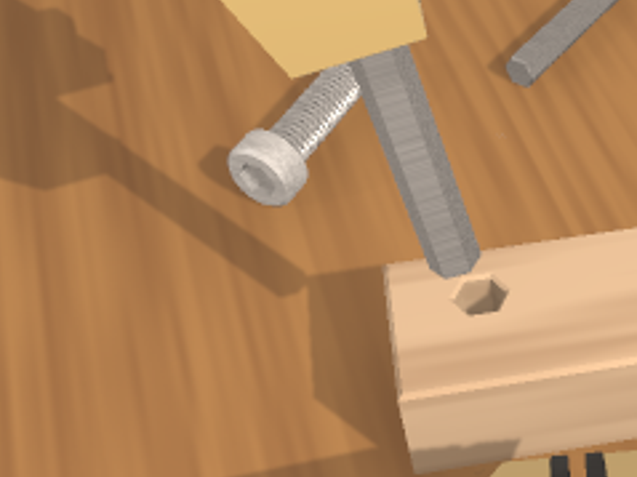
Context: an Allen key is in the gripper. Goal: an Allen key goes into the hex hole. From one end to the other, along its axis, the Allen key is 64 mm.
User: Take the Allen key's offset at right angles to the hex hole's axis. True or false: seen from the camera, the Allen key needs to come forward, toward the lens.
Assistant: False

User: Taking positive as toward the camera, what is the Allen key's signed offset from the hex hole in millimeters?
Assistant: +8 mm

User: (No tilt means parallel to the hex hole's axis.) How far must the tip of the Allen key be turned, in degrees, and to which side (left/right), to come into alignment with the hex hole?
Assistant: 10 degrees, left

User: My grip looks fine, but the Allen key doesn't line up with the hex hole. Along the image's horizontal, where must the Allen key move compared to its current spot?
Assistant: To the right of it.

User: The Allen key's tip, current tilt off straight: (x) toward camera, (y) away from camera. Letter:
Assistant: x
